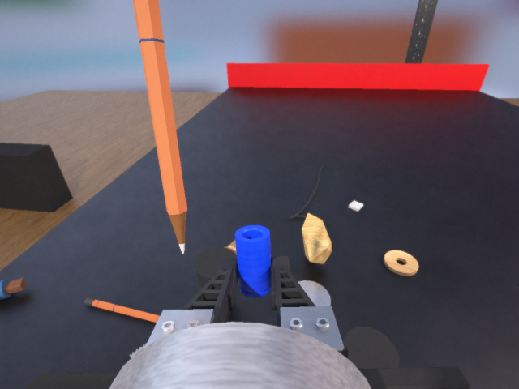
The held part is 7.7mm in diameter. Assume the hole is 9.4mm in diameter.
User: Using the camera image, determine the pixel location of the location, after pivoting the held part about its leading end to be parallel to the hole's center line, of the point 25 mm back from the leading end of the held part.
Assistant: (173, 194)
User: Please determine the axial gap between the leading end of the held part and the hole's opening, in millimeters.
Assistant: 3.0 mm
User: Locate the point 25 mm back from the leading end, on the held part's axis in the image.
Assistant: (174, 194)
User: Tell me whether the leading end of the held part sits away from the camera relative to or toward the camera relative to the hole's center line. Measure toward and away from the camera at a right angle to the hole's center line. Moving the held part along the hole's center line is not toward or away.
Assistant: Toward
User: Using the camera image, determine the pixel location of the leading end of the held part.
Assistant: (183, 253)
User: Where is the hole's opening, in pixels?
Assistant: (252, 233)
